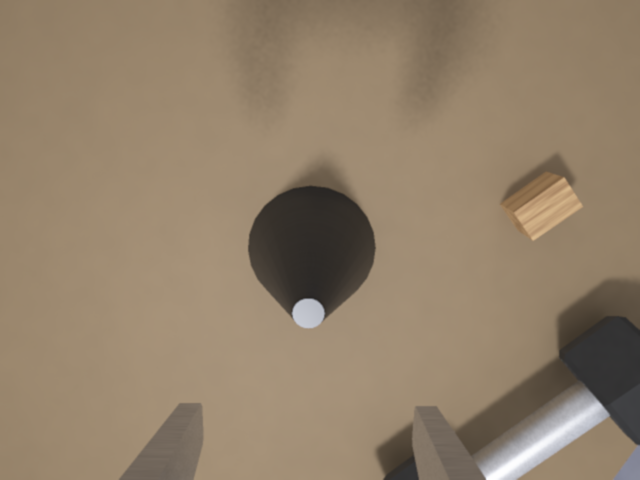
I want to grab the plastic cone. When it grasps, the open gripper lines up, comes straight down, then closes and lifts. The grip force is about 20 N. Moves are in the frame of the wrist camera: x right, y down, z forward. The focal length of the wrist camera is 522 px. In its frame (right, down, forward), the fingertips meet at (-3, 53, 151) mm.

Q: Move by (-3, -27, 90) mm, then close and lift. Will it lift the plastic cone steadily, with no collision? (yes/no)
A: yes

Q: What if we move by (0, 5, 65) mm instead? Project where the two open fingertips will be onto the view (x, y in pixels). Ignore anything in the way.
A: (238, 379) and (385, 381)
